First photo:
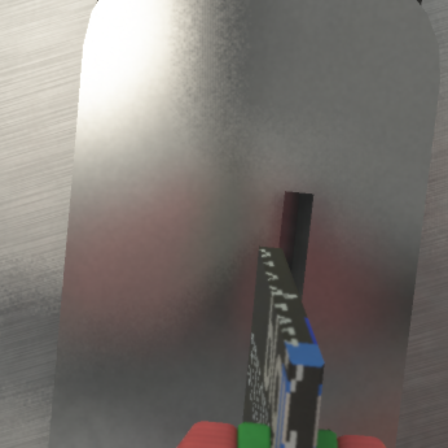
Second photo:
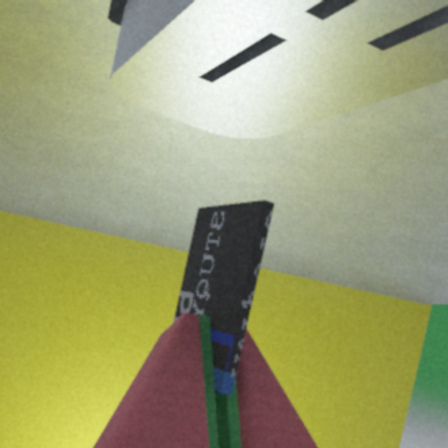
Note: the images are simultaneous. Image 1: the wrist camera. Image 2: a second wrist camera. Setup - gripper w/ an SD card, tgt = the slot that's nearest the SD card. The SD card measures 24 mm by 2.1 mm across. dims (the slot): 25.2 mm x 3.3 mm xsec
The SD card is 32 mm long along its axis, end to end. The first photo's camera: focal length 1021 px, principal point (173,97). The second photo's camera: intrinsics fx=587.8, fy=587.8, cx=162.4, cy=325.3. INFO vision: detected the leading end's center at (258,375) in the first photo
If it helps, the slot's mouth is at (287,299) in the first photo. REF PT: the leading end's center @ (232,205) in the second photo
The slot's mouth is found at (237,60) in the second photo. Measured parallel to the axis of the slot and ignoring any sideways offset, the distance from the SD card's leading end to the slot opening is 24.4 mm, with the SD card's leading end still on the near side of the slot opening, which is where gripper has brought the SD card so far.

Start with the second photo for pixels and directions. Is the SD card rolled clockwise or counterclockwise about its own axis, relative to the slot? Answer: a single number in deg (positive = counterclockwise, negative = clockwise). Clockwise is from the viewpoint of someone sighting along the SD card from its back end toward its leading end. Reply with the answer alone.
1
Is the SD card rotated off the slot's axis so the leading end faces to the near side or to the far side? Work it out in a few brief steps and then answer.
If it were straight, the SD card would be seen about 79° from end-on
It's seen about 80° from end-on
Its back end leans 80 - 79 = 1° to the far side, so its leading end points to the near side
Answer: Near side
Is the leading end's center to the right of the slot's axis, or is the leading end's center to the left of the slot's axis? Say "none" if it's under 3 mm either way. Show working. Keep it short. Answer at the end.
Leading end at (232,205), slot at (237,60)
Gap along the axis ≈ 24.4 mm
Pushed straight in, it lands at (262,70)
Its miss has a component of 25.7 px right
Scale that way ≈ 5.68 px/mm
Offset = 25.7 / 5.68 = 4.5 mm
Answer: Right
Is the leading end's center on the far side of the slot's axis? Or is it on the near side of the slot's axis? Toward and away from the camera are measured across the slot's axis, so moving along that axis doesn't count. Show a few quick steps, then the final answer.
The second photo: leading end at (232,205), slot at (237,60)
The first photo: leading end at (258,375), slot at (287,299)
Let g be the gap along the axis, d the offset away from the second photo's camera, and s the offset to the right in the second photo
s ≈ 4.5 mm
In the second photo it looks 23.1 mm out along the axis: 0.92 g + 0.4 d - 0.01 s = 23.1
In the first photo it looks 5.7 mm out along the axis: 0.3 g - 0.95 d + 0.07 s = 5.7
Solving: g = 24.3 mm, d = 2.0 mm
Answer: Far side
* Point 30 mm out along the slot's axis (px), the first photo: (319,401)
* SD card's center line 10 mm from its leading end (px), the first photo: (265,417)
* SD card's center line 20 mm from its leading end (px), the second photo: (208,314)
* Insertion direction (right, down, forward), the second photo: [0.21, -0.98, -0.03]
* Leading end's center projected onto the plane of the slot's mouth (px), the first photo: (244,298)
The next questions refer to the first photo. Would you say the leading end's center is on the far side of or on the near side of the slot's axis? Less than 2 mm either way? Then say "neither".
neither
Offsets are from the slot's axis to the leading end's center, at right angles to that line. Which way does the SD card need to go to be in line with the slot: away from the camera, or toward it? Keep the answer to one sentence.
It needs to go away from the camera.
